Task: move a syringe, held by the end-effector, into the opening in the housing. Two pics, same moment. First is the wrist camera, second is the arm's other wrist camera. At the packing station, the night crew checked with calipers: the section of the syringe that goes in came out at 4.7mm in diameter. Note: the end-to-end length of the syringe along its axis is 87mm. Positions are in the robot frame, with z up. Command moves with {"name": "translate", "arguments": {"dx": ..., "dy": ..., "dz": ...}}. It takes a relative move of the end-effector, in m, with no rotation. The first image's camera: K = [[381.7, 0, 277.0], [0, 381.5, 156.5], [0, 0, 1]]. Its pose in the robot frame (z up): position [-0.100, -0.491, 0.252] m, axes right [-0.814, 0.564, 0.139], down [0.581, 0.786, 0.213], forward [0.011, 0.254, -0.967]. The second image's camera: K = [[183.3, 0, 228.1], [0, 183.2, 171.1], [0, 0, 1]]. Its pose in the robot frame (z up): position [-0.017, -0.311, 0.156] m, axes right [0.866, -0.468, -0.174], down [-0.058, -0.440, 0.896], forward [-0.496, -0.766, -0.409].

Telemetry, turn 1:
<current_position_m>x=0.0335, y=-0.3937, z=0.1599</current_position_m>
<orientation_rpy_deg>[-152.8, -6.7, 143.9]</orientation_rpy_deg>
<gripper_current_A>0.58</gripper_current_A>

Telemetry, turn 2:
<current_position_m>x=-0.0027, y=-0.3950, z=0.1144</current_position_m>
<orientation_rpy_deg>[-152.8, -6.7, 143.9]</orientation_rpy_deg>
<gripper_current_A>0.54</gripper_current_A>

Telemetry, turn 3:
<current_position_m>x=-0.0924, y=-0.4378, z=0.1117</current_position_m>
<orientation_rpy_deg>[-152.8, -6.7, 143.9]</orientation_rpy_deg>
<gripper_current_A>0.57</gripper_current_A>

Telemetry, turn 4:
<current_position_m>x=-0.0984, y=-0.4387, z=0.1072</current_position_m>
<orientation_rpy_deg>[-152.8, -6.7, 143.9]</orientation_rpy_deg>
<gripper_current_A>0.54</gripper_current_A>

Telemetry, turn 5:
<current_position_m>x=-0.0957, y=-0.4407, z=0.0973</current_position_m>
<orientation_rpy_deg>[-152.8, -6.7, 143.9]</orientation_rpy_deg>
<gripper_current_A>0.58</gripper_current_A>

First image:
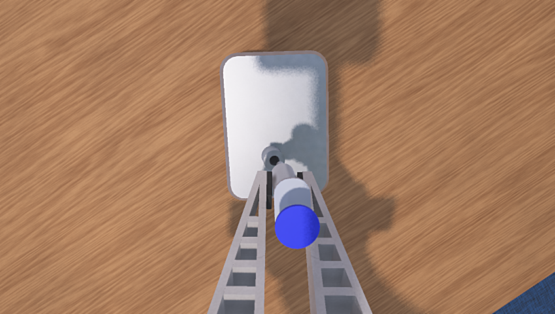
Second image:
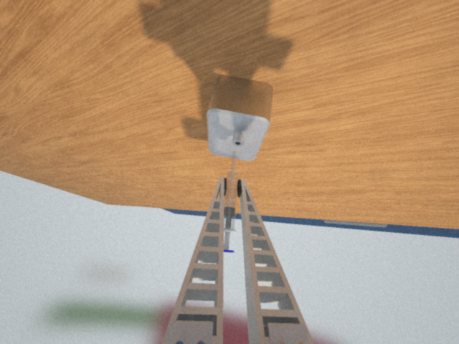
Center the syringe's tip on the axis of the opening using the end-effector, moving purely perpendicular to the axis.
{"name": "translate", "arguments": {"dx": 0.0013, "dy": -0.0008, "dz": 0.0000}}

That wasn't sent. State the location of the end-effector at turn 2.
x=-0.0027, y=-0.3950, z=0.1144
